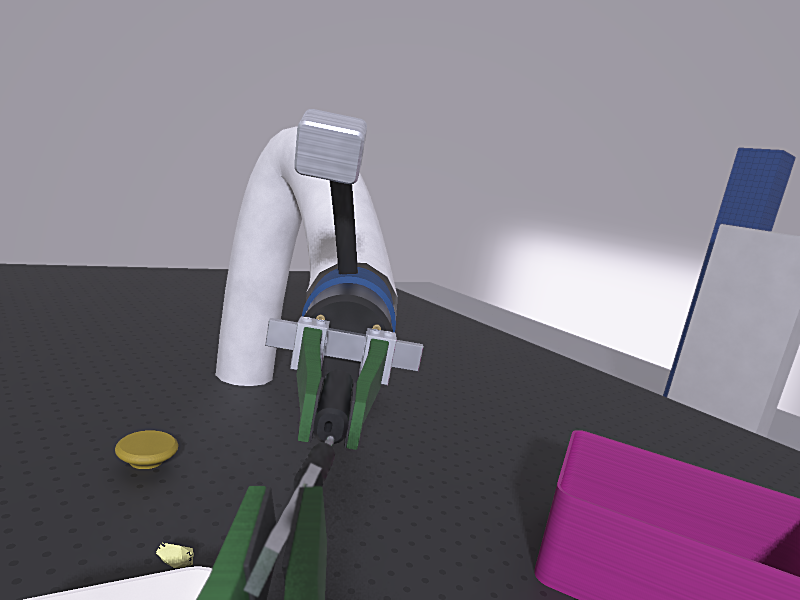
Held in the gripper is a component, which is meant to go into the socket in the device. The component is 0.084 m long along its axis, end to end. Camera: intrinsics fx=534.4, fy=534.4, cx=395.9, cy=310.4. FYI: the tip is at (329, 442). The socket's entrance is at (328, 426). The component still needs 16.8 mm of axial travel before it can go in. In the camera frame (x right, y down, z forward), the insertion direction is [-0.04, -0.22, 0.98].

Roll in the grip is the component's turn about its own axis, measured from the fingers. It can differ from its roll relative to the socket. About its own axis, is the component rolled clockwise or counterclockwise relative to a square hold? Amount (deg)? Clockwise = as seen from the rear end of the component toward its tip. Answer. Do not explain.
Clockwise, 25 degrees
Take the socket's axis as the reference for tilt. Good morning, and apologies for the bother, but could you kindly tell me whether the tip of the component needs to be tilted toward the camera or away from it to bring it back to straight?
Toward
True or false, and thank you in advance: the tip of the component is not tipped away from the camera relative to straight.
False
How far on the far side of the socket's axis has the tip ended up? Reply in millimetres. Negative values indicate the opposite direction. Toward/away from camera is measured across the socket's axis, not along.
-2.2
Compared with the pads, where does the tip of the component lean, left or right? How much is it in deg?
Right, 2 degrees
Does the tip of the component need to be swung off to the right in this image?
No.
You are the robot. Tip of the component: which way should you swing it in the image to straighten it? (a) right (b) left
b
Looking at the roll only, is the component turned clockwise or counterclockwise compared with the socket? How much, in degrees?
Clockwise, 15 degrees
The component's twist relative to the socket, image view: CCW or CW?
CW
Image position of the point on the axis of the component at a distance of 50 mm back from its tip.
(298, 501)
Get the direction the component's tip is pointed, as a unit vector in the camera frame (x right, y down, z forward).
[0.04, -0.06, 1.00]
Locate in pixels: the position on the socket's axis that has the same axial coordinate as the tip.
(324, 447)
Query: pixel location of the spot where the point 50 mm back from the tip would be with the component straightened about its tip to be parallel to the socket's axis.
(314, 528)
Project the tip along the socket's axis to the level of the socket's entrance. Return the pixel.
(332, 422)
